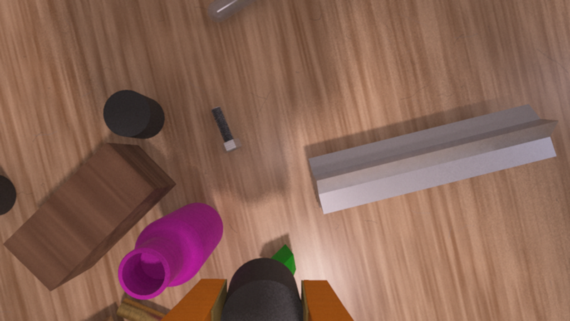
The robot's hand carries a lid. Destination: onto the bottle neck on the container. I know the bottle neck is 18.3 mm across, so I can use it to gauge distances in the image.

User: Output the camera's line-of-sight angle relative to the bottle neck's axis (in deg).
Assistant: 31
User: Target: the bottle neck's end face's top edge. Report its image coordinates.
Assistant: (143, 248)
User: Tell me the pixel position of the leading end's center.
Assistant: (263, 291)
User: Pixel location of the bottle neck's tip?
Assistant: (143, 274)
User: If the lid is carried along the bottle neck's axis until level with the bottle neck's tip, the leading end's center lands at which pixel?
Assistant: (263, 289)
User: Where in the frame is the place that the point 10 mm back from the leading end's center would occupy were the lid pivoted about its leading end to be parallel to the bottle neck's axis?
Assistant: (261, 305)
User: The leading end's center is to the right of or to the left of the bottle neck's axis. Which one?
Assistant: right
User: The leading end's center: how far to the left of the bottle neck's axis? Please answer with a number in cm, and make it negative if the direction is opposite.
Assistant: -4.18
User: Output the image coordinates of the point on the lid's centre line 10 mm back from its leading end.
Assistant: (263, 305)
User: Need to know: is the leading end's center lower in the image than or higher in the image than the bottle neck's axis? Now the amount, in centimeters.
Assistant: 0.54 cm lower
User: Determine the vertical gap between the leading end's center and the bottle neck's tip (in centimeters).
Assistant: 0.19
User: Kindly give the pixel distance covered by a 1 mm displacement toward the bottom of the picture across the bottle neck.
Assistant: 2.9
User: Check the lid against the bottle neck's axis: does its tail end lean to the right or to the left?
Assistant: right
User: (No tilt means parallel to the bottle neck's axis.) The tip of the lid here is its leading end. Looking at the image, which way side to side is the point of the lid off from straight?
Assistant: Left
